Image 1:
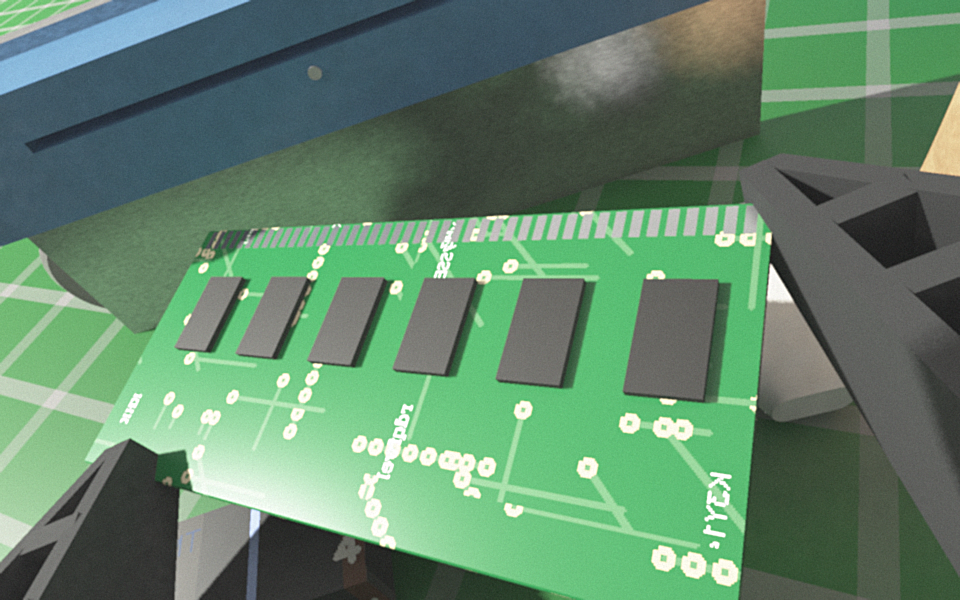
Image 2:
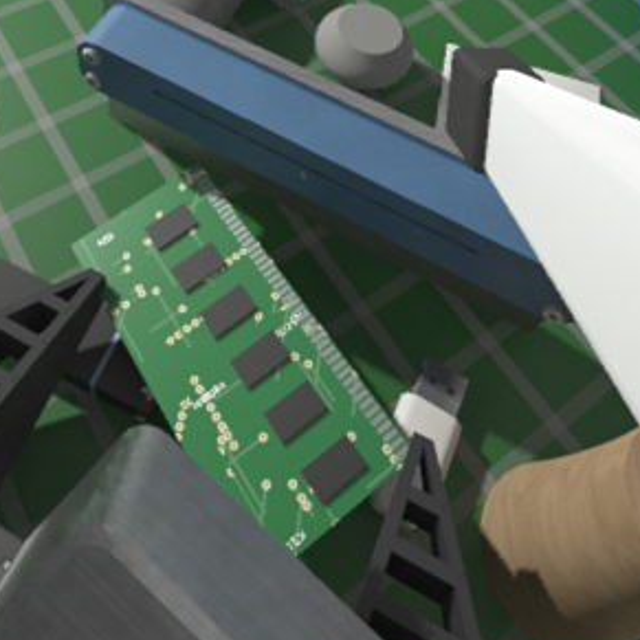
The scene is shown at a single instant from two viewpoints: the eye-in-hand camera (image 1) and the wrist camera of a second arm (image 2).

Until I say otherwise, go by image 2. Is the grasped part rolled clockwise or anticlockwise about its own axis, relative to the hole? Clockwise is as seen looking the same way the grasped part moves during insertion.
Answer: anticlockwise

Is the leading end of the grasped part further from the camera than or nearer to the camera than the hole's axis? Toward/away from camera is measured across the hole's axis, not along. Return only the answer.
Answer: further

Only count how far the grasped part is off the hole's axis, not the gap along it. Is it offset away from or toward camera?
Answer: Away

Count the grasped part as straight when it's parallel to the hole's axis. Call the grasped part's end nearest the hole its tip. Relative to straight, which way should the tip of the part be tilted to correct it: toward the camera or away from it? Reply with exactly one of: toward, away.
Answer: away

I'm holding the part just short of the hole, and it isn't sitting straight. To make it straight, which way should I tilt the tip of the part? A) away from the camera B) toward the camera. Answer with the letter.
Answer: A

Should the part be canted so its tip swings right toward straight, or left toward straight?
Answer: Left

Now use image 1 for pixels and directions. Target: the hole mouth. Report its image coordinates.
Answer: [302, 48]

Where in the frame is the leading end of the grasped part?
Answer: [421, 223]

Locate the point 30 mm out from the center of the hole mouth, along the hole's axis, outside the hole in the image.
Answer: [286, 166]

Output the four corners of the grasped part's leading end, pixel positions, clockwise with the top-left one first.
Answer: [217, 230], [750, 202], [752, 211], [224, 235]

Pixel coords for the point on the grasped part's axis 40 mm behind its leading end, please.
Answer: [313, 510]

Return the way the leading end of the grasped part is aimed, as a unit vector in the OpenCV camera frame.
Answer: [0.27, -0.87, 0.42]

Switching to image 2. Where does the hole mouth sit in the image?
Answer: [307, 168]

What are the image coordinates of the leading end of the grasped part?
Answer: [293, 289]

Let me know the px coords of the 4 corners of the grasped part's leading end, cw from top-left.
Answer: [202, 167], [409, 444], [409, 446], [203, 170]

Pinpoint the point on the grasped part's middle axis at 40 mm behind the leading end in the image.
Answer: [158, 388]

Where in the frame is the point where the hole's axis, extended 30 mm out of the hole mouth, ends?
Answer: [254, 267]

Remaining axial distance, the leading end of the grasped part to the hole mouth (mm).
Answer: 21.9 mm

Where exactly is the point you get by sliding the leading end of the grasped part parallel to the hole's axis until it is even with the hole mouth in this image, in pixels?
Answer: [326, 220]

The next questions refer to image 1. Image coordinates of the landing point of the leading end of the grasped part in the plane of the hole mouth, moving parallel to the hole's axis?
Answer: [411, 139]

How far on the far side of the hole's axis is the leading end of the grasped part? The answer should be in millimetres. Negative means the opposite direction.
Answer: +14.1

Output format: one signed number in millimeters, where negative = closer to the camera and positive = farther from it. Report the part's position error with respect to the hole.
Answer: 14.1
